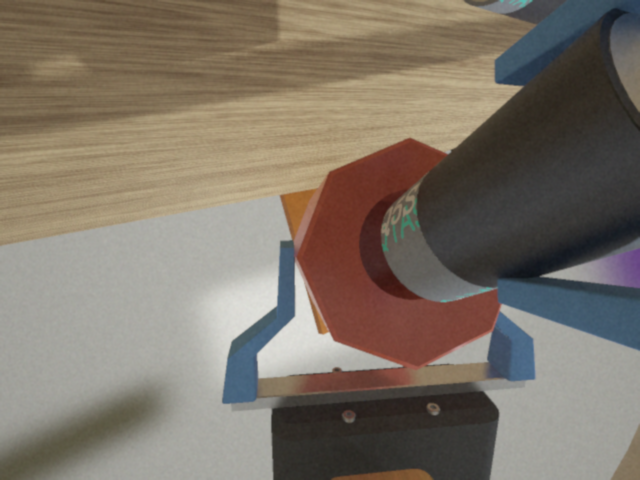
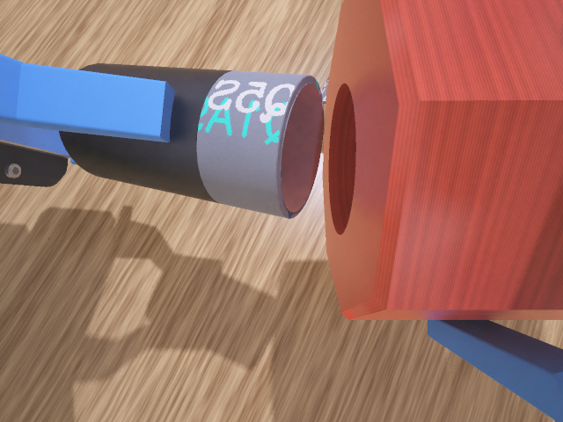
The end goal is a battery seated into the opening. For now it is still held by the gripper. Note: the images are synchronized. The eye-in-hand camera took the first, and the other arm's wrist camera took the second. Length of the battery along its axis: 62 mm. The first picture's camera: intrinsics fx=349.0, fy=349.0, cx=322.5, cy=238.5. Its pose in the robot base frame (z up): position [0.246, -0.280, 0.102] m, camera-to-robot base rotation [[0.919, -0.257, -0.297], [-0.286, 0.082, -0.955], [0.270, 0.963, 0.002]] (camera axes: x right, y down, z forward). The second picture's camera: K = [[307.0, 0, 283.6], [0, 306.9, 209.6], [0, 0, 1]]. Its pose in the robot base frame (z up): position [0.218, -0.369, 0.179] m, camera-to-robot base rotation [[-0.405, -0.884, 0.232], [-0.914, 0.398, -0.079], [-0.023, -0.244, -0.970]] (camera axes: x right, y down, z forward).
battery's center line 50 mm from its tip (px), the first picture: (611, 145)
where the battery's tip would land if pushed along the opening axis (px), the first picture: (421, 244)
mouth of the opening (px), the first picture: (413, 244)

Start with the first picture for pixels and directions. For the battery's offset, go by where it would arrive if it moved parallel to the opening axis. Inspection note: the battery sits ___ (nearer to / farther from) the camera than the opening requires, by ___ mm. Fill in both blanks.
Farther from, 3 mm
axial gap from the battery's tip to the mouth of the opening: 8 mm
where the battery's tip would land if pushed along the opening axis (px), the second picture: (339, 150)

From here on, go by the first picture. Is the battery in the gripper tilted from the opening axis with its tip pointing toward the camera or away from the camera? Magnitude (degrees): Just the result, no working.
toward, 11 degrees
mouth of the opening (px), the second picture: (339, 161)
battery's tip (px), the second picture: (305, 150)
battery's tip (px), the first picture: (432, 245)

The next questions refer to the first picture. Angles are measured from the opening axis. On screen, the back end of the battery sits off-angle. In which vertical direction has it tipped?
Up

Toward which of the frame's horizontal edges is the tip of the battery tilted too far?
Toward the bottom edge
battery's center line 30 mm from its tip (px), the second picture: (198, 136)
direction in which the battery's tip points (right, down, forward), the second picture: [0.93, 0.20, -0.32]
